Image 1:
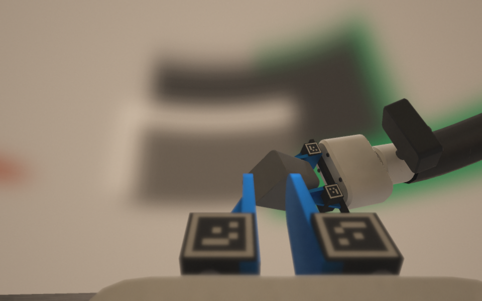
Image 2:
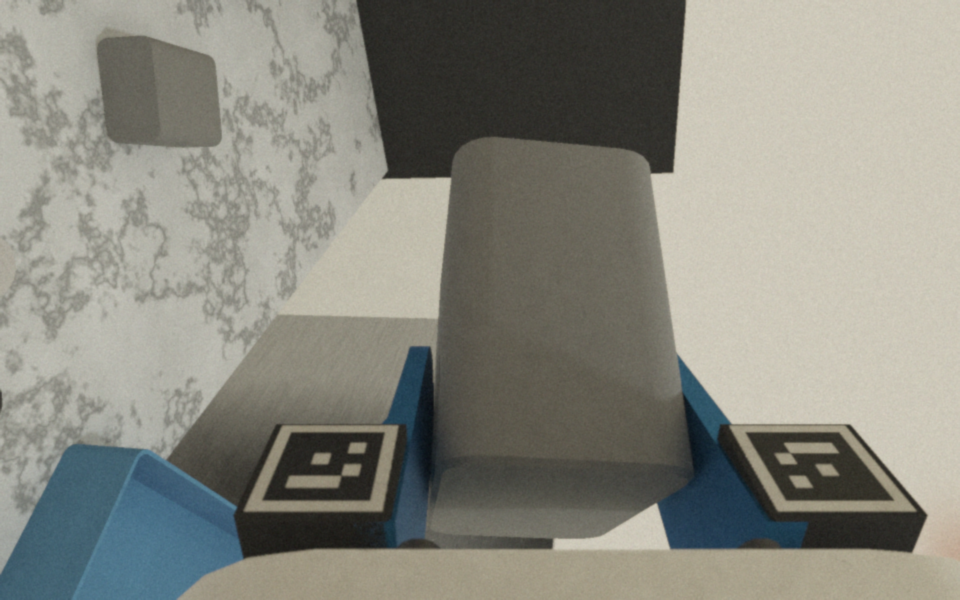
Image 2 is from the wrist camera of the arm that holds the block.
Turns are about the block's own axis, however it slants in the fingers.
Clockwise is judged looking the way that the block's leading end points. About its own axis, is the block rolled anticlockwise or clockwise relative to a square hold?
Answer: clockwise

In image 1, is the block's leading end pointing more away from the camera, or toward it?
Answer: toward

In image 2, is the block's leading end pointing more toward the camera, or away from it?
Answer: away
